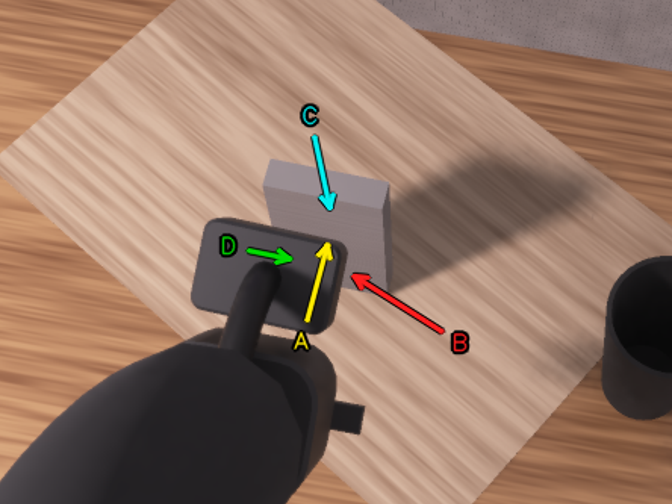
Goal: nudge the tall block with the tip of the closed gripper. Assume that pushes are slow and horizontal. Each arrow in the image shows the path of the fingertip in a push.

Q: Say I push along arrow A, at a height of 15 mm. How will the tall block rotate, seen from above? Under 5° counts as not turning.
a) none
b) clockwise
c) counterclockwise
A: b
